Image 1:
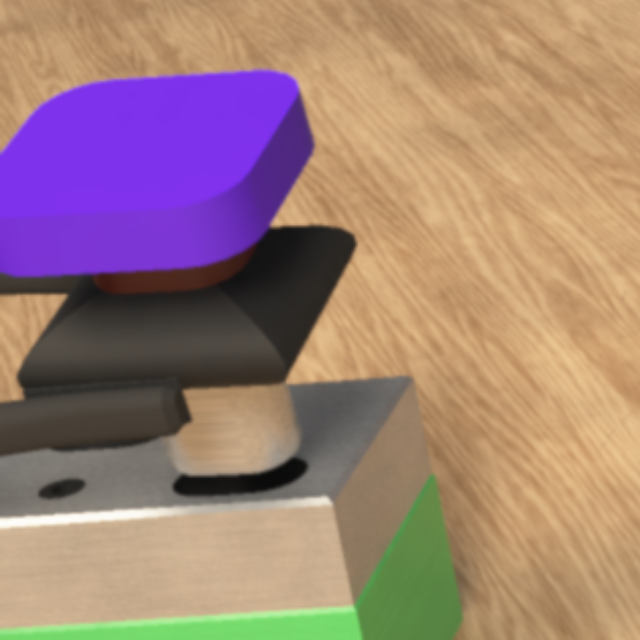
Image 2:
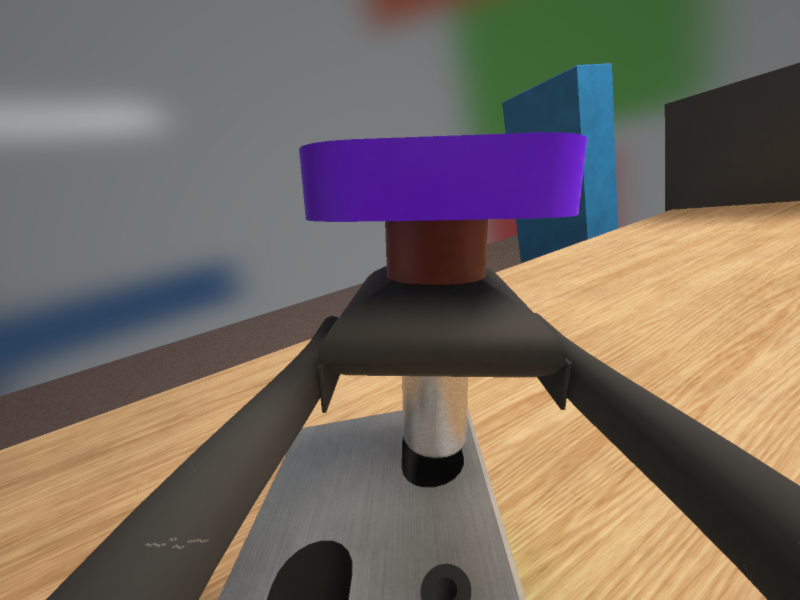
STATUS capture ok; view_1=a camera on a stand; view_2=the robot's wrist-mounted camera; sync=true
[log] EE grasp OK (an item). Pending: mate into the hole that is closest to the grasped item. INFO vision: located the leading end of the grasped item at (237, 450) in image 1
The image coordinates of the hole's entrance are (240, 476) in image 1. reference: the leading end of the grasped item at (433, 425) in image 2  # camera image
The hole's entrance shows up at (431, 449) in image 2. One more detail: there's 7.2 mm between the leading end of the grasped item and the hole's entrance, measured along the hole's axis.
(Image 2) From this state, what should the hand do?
Swing the item's tail end 11 degrees to the left, pivoting on its lower end. Twist it 3 degrees anticlockwise, as seen from its tail end. Shift the item 2.4 mm to the left and 1.3 mm toward the viewer. Then slide it straight in.
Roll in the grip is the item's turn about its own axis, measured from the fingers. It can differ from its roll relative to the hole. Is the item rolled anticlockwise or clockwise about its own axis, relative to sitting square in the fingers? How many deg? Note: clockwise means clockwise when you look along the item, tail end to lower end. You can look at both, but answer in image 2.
3 degrees clockwise
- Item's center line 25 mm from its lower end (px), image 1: (206, 355)
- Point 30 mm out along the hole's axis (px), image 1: (212, 350)
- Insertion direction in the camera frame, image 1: [0.10, 0.93, 0.35]
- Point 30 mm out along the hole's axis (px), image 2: (412, 363)
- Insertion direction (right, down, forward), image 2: [0.21, 0.94, 0.27]
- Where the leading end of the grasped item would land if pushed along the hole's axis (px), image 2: (438, 444)
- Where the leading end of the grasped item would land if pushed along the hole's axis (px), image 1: (243, 480)
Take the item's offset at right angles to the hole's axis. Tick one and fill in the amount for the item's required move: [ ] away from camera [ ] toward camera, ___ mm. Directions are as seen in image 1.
Away from camera, 2.7 mm
